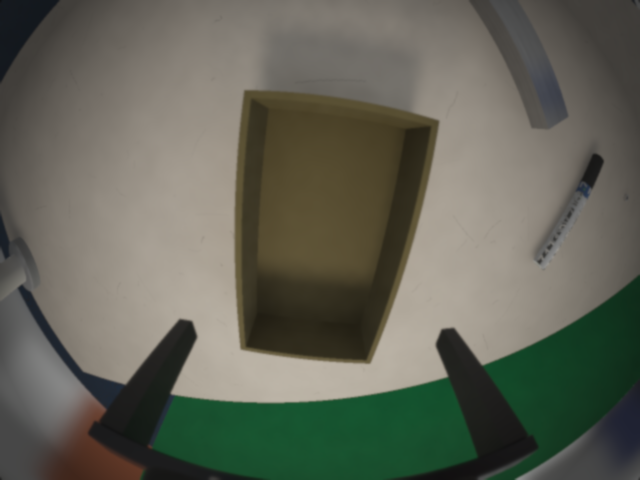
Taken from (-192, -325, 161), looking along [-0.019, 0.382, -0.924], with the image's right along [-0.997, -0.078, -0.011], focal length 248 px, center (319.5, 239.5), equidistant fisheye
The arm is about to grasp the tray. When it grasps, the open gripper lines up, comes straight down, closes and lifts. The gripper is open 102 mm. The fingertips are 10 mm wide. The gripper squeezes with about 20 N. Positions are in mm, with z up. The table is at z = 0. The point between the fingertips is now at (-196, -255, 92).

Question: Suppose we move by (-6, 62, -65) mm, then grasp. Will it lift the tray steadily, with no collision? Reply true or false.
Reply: false

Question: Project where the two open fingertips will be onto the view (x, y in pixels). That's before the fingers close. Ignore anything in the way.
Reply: (253, 332) and (388, 335)

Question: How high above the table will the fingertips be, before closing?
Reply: 27 mm

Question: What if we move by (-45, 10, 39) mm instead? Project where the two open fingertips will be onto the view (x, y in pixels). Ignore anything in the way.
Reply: (293, 445) and (540, 400)

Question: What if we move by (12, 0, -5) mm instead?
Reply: (175, 316) and (409, 329)
